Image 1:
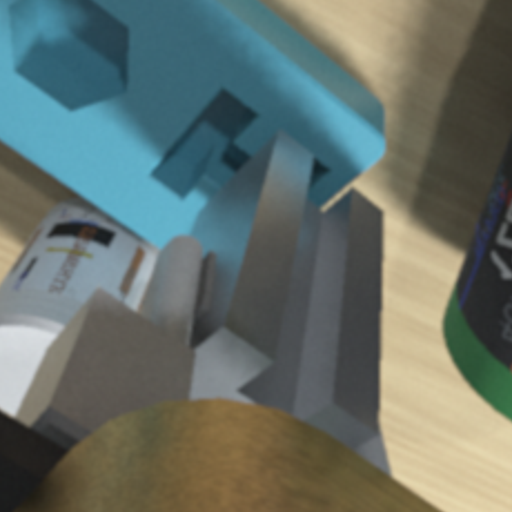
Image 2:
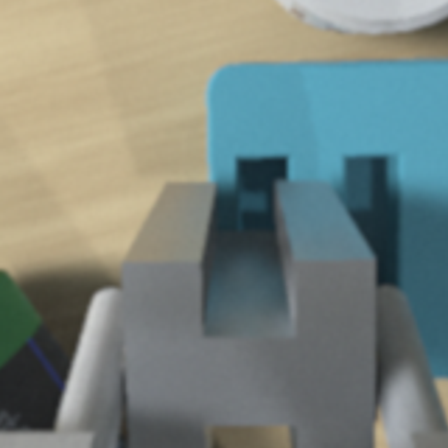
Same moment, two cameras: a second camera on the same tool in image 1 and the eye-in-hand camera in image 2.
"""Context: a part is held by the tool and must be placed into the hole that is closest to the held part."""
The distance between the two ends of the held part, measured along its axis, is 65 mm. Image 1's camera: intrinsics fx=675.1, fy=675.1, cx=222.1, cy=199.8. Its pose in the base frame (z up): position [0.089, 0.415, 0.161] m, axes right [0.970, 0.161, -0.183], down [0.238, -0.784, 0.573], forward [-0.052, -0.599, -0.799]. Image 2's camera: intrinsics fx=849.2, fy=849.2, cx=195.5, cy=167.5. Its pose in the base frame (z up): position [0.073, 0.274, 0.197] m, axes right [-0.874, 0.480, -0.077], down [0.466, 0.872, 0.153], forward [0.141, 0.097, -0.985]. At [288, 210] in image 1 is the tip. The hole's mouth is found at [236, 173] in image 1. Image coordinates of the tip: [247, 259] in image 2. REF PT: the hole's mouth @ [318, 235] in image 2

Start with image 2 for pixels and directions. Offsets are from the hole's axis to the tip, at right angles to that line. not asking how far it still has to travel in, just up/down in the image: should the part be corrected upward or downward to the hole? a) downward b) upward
b
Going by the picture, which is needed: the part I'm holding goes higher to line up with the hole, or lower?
higher
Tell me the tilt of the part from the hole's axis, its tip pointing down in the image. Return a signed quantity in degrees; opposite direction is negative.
0
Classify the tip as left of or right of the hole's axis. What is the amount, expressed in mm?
left, 15.0 mm
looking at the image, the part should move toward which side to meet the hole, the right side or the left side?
the right side
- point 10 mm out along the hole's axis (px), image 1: [229, 196]
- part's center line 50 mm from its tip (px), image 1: [255, 360]
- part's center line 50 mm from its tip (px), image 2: [248, 343]
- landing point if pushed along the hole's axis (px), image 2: [247, 253]
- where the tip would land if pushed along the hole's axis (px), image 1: [290, 198]
